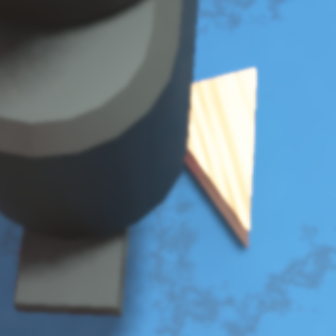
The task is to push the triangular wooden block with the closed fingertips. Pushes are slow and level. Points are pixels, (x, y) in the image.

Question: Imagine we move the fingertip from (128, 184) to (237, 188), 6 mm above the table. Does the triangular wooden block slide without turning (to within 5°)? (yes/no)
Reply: no
